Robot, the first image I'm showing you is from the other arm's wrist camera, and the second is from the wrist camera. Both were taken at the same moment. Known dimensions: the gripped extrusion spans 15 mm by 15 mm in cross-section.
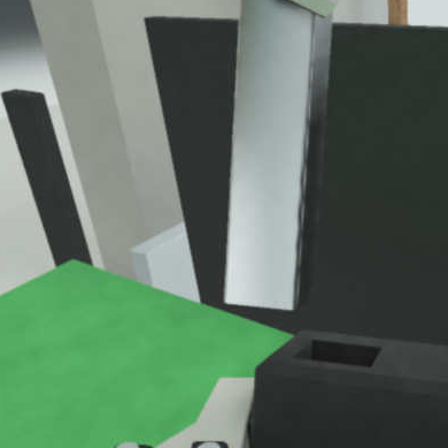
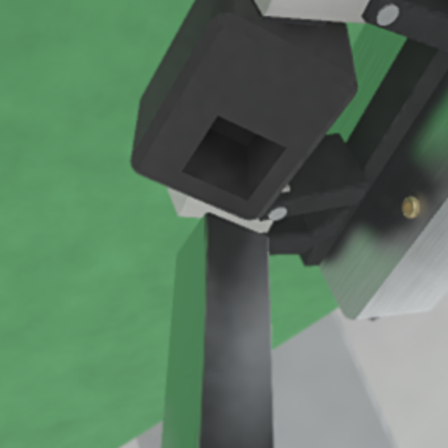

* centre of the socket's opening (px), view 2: (233, 159)
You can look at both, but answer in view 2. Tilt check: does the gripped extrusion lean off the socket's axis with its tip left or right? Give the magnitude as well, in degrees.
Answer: 0°
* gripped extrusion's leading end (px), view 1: (270, 300)
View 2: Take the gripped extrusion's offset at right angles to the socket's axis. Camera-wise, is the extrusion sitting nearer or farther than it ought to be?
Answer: farther
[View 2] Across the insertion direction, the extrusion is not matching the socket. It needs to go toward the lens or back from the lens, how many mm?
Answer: Toward the lens, 14.9 mm.
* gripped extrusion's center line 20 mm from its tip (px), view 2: (219, 317)
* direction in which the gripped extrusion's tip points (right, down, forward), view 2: [0.02, -0.71, 0.70]
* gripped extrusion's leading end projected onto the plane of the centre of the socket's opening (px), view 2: (222, 214)
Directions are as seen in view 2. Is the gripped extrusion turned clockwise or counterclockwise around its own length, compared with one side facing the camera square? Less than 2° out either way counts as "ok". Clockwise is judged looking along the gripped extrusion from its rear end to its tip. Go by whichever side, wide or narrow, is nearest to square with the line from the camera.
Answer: clockwise
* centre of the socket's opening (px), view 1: (339, 352)
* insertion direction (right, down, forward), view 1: [-0.07, 0.99, 0.09]
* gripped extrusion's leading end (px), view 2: (221, 247)
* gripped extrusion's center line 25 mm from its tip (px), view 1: (278, 178)
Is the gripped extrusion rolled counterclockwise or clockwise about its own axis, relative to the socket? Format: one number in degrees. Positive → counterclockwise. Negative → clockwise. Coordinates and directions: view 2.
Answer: 1
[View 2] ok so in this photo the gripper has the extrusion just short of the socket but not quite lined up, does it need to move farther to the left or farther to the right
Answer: farther to the right
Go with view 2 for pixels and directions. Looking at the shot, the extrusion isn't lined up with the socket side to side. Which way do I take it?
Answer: Right
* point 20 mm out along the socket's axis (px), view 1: (346, 259)
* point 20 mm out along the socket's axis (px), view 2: (232, 223)
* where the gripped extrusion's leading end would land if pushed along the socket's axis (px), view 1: (267, 350)
